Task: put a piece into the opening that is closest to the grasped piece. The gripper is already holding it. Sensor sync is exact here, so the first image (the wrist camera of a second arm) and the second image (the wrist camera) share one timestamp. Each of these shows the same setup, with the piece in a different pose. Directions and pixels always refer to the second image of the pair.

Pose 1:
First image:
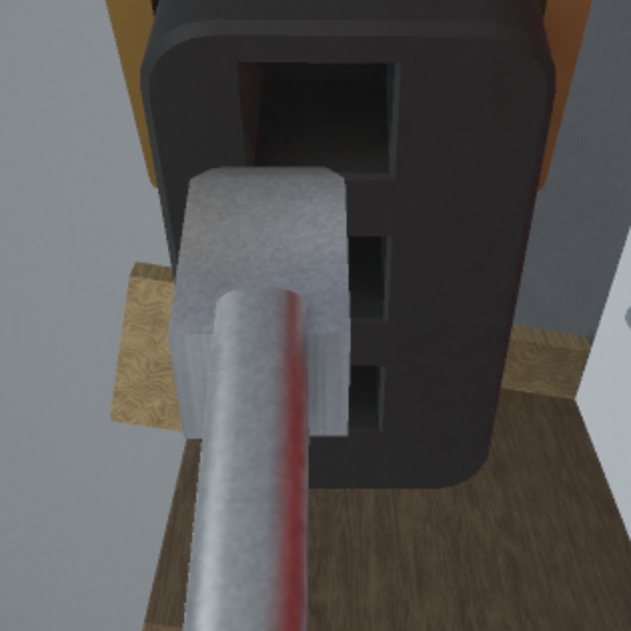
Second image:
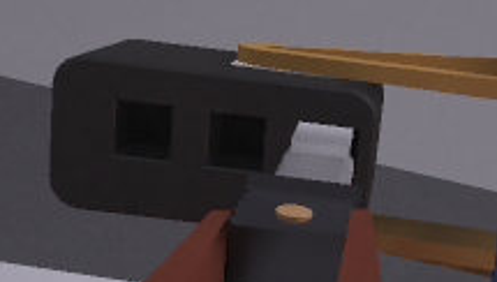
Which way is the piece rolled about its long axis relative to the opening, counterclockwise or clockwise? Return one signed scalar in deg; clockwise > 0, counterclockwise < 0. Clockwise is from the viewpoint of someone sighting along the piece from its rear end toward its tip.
1
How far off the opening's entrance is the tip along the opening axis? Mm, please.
11.7 mm

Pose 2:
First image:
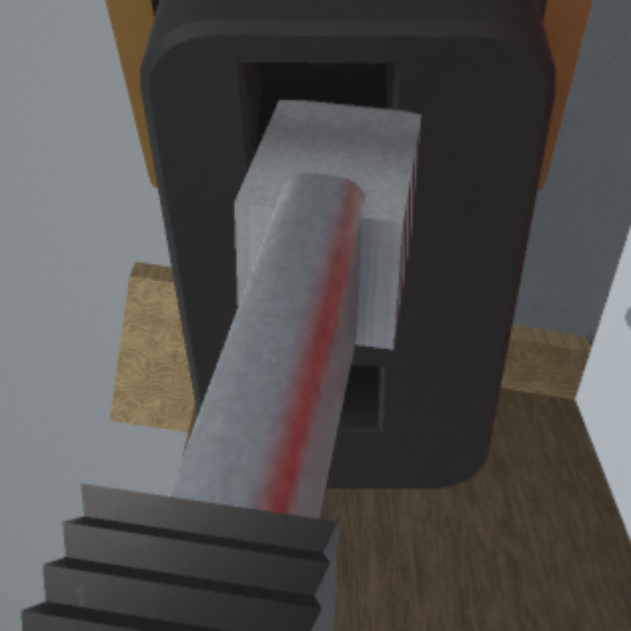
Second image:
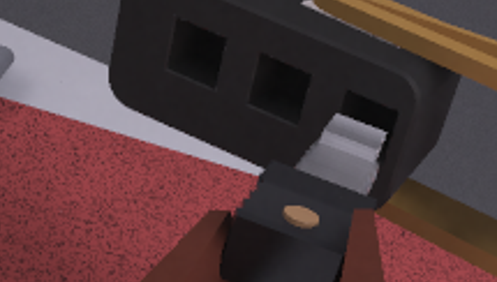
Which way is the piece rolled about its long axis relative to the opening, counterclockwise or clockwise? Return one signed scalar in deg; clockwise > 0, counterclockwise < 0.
1
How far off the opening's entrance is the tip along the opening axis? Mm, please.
4.1 mm

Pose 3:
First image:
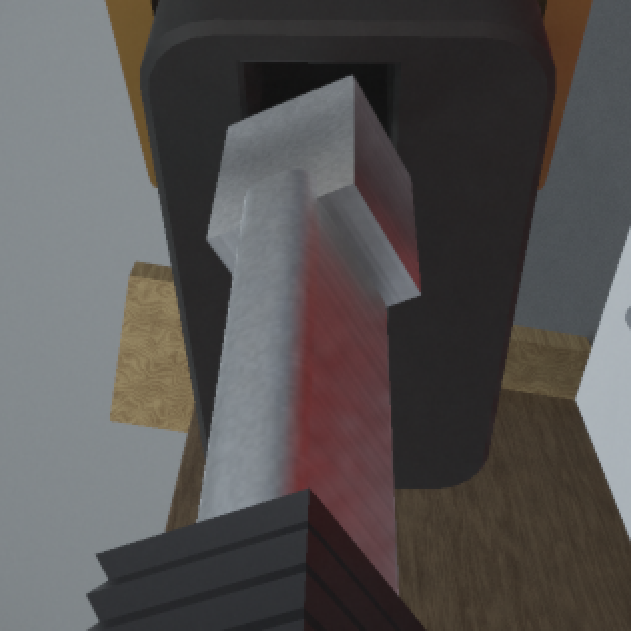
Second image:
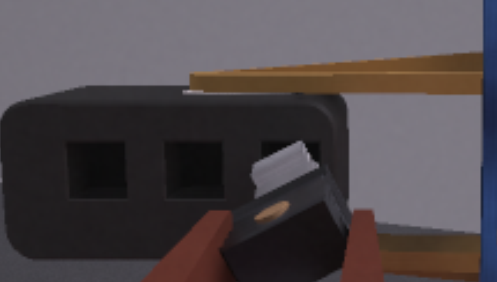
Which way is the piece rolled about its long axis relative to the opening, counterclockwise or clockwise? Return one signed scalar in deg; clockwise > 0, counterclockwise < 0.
-26
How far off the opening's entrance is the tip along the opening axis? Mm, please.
1.6 mm

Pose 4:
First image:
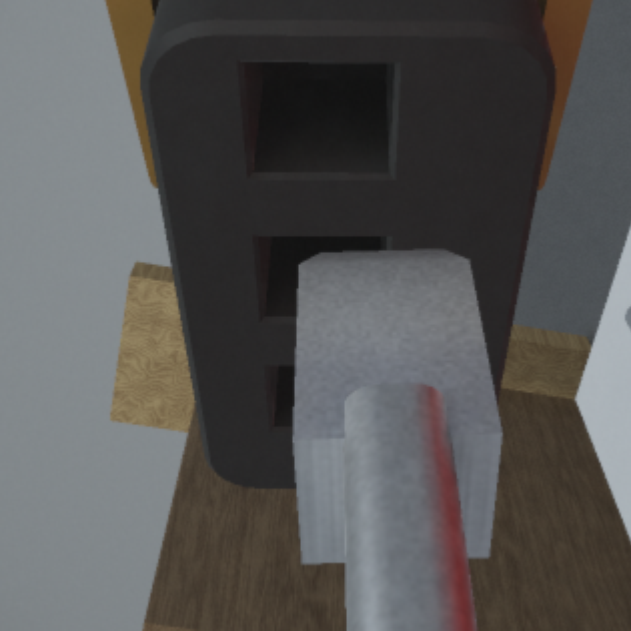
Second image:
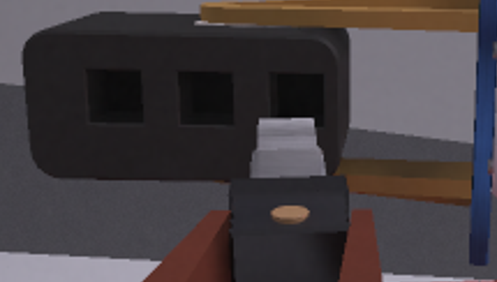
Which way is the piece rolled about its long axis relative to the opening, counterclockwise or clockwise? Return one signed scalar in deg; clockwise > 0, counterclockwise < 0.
-1
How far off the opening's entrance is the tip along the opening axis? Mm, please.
22.7 mm

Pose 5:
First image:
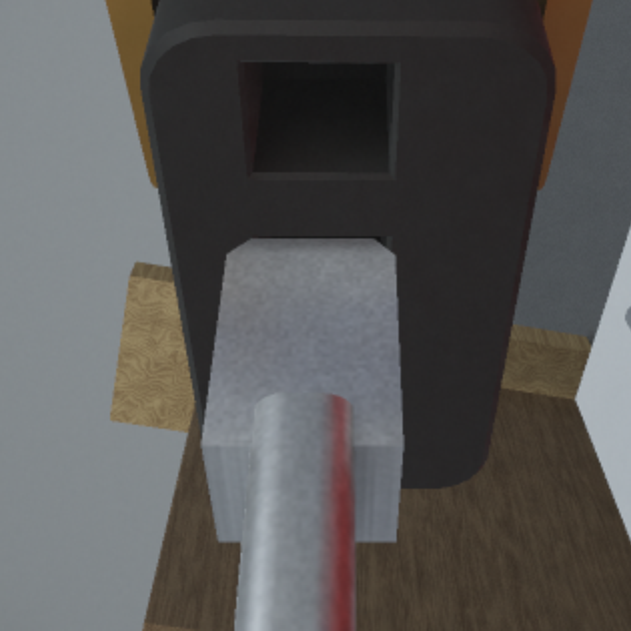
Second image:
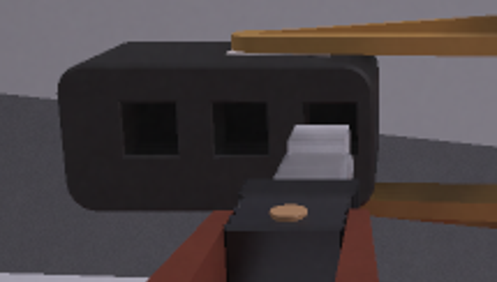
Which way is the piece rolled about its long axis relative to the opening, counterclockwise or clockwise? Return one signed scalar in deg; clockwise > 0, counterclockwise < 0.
0
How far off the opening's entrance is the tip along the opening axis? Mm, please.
20.7 mm

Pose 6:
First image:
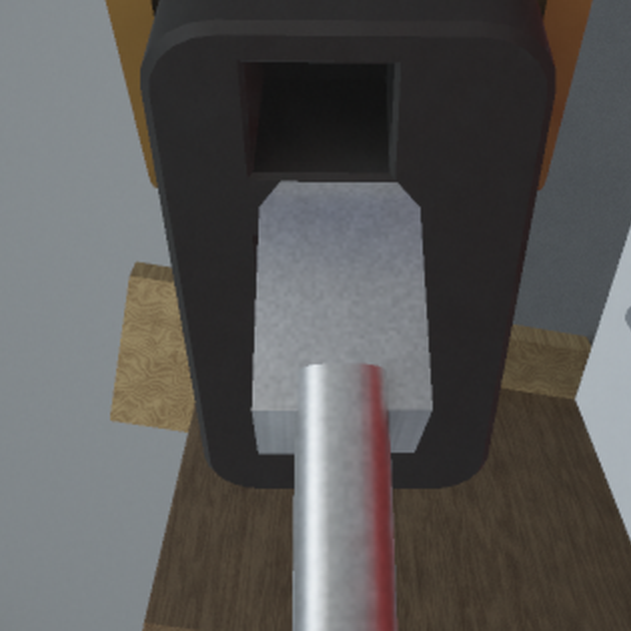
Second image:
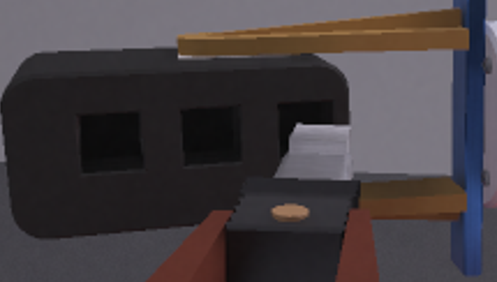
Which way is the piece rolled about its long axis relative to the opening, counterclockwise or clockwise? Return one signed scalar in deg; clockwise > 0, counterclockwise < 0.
2
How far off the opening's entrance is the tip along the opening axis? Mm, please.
13.8 mm
